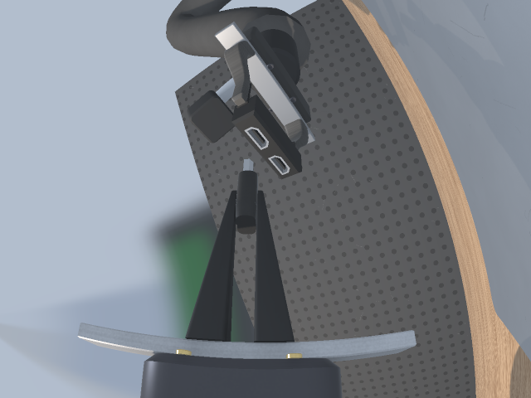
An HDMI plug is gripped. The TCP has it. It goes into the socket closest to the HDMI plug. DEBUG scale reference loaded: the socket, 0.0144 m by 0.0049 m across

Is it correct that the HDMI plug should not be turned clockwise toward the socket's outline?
Yes
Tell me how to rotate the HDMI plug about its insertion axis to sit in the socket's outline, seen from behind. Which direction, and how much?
Counterclockwise, 32 degrees
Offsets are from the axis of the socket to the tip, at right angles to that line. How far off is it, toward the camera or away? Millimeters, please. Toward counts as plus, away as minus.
-3.0 mm
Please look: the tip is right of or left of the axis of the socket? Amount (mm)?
Left, 3.0 mm
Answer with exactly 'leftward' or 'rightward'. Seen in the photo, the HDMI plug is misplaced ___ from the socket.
leftward
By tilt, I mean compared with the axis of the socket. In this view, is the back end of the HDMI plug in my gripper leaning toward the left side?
No
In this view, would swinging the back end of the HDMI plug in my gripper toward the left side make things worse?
No
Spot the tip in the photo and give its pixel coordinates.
x=249, y=168
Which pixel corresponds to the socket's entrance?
x=258, y=137
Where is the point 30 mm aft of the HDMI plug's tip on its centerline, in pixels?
x=246, y=216
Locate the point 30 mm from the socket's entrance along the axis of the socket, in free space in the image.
x=254, y=177
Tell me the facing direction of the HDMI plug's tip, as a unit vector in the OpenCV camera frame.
[0.00, -0.77, 0.63]
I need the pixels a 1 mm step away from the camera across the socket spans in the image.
1.4
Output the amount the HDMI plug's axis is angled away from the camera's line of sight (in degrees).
45 deg
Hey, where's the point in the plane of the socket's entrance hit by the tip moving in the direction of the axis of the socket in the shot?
x=252, y=141
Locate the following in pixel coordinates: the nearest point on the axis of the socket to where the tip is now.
x=255, y=165
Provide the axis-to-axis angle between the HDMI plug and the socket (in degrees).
2 deg
